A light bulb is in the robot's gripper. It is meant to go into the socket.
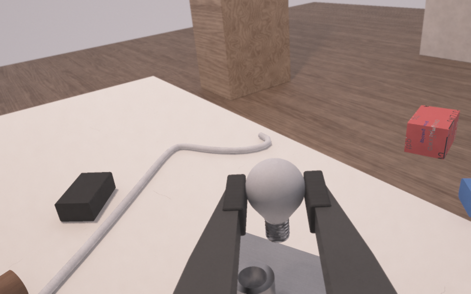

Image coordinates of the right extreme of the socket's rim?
(267, 276)
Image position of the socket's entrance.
(252, 277)
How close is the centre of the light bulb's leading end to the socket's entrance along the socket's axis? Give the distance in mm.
9 mm
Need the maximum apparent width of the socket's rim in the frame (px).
29 px
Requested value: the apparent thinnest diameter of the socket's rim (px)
22 px
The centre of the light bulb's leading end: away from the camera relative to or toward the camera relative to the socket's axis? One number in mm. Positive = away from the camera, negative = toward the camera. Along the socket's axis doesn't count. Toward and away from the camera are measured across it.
18
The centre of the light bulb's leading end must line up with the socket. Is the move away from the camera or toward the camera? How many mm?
toward, 18 mm
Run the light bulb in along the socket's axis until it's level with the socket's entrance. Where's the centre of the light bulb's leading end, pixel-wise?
(278, 249)
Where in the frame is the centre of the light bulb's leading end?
(277, 235)
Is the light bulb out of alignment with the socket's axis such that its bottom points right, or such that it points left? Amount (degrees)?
0°
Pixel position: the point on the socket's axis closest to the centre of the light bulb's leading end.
(251, 262)
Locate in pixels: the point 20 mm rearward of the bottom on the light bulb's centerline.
(275, 201)
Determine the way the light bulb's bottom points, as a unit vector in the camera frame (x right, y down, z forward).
[0.09, 0.89, 0.45]
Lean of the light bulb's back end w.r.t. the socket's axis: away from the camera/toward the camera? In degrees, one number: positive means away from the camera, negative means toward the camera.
0
